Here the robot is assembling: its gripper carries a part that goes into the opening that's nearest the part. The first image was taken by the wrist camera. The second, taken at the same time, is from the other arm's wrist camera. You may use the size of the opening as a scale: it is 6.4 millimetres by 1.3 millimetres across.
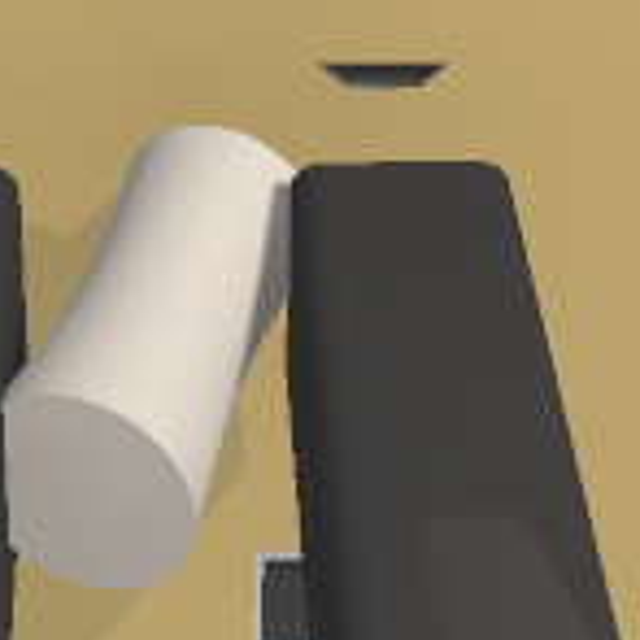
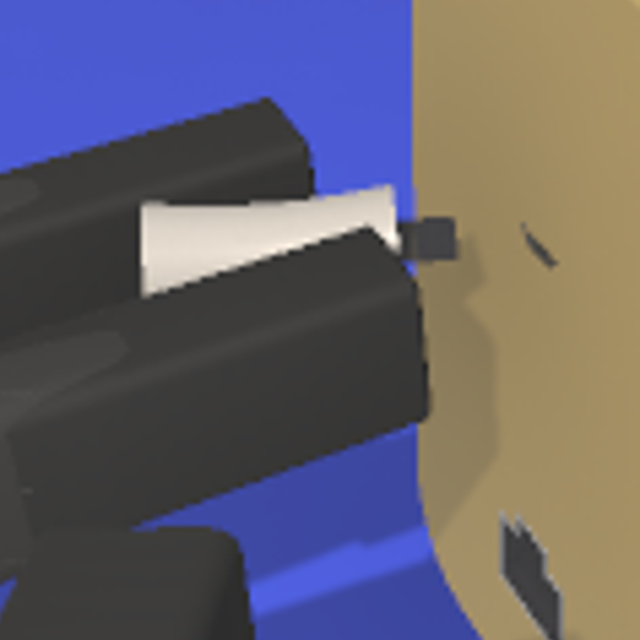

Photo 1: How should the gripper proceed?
Swing the part's back end 19.0° right, pivoting on its tip. Twist it 14.5° counterclockwise, as seen from its back end. Move the part 7.5 mm right and 1.2 mm to the near side. Then guide it straight in.
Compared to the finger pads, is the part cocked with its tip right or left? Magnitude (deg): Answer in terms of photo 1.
18.8° right
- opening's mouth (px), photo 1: (382, 75)
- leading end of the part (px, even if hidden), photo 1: (248, 155)
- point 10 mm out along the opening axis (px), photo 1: (404, 184)
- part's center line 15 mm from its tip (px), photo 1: (157, 338)
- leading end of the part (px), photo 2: (456, 240)
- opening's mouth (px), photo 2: (538, 249)
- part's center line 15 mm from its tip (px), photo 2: (274, 255)
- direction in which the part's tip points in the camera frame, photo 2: [0.98, -0.07, 0.20]
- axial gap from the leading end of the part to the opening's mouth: 4.0 mm
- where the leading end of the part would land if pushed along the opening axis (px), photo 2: (499, 228)
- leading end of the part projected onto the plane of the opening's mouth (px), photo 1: (244, 112)
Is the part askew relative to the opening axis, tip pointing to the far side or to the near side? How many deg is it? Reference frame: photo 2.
16.3° to the near side
